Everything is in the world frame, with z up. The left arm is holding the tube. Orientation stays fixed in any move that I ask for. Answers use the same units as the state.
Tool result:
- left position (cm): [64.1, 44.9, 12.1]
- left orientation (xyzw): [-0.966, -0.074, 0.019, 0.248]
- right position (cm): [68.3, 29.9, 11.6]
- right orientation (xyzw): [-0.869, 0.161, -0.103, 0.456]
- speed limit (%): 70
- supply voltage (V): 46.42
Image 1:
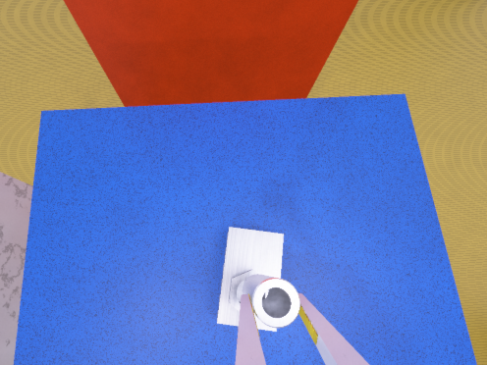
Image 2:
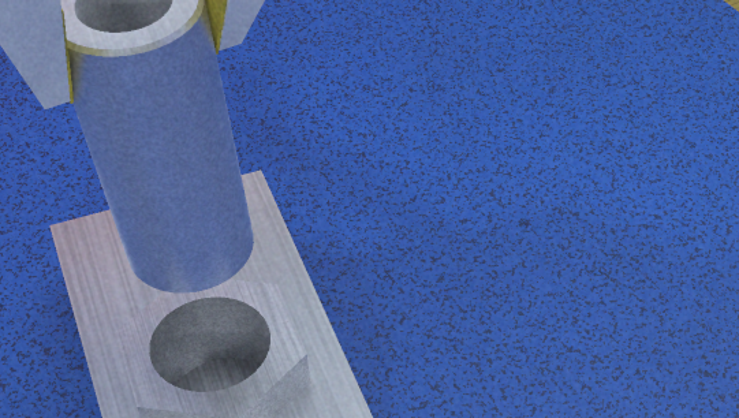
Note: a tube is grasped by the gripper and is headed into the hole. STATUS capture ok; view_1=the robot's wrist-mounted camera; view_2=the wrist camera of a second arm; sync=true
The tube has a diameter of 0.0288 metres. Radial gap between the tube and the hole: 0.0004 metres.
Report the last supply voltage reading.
46.42 V
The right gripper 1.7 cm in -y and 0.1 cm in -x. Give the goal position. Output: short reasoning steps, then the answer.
Now at [68.3, 29.9, 11.6]
Move by [-0.1, -1.7, 0.0]
x: 68.3 - 0.1 = 68.2
y: 29.9 - 1.7 = 28.2
z: 11.6 + 0.0 = 11.6
=> [68.2, 28.2, 11.6]
